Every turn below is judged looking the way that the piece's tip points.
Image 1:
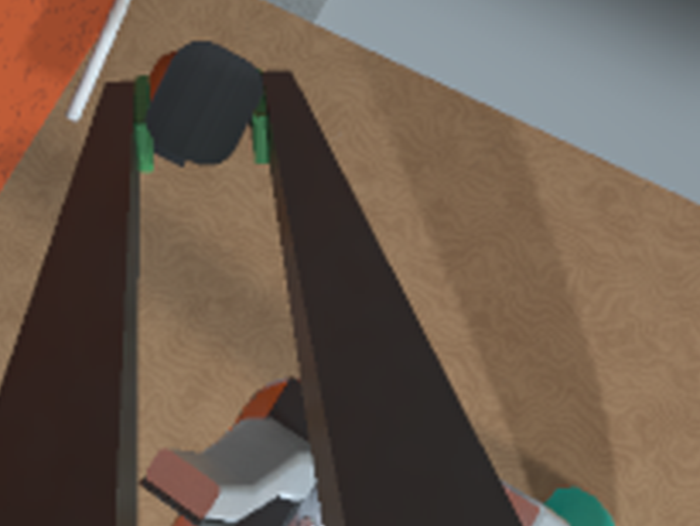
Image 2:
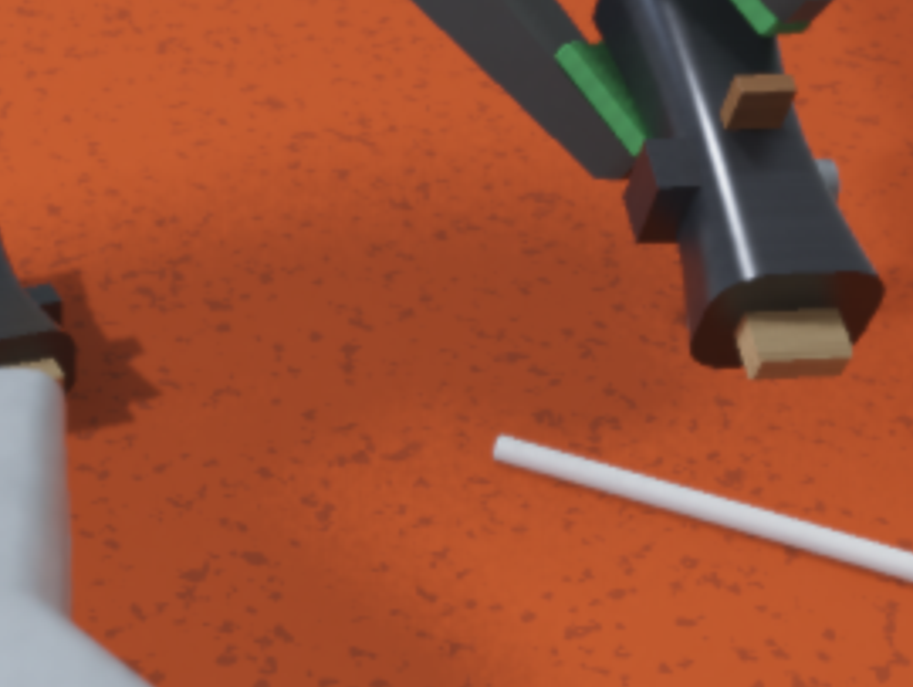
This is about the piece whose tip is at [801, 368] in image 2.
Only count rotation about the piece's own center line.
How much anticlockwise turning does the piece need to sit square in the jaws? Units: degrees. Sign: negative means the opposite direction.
31
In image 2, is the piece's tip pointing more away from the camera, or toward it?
Toward
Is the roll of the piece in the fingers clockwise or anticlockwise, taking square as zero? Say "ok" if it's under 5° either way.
Clockwise
